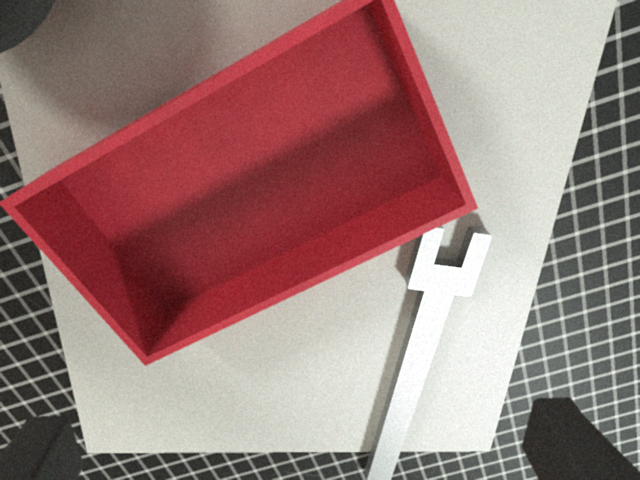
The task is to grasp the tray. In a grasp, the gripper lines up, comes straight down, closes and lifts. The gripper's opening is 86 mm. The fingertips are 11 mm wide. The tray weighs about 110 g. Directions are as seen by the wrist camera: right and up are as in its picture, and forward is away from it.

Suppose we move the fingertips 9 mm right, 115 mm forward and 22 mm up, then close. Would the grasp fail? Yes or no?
Yes

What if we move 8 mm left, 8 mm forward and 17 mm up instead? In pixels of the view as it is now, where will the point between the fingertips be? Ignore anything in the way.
(267, 333)

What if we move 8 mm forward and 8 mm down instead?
(308, 454)

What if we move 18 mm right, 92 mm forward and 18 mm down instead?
(358, 383)

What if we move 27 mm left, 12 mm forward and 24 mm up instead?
(181, 298)

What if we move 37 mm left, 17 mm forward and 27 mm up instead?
(146, 282)

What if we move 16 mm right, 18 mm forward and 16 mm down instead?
(379, 472)
